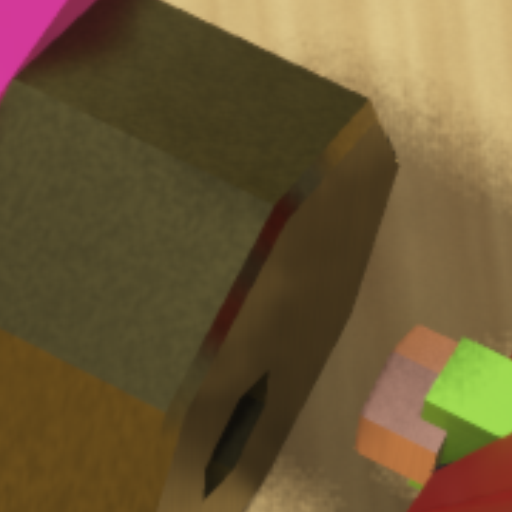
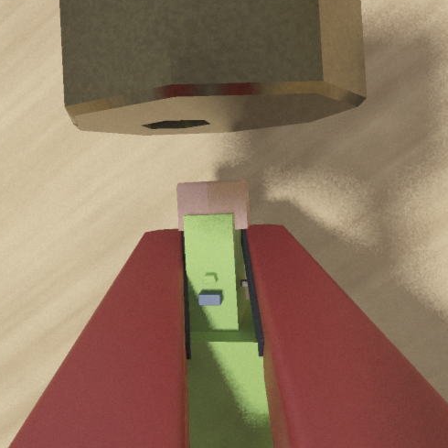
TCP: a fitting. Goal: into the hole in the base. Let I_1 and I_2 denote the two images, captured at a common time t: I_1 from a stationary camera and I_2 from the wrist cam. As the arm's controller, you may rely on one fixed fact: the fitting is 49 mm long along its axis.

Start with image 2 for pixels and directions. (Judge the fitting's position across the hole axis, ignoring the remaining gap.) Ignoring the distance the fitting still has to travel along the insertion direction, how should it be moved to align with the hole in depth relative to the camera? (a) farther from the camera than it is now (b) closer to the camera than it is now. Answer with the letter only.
a
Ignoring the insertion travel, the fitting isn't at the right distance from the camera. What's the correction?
Move it farther from the camera.
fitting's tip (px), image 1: (384, 386)
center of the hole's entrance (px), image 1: (236, 435)
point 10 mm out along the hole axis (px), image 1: (320, 478)
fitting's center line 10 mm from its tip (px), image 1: (472, 430)
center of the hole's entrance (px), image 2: (176, 124)
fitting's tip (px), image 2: (212, 181)
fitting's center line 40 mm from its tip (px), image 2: (224, 394)
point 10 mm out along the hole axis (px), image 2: (178, 172)
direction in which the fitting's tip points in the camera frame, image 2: [-0.05, -1.00, 0.02]
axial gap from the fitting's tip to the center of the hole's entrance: 12 mm
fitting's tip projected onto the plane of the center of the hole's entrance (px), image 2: (209, 116)
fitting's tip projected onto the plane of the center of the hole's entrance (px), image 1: (279, 334)
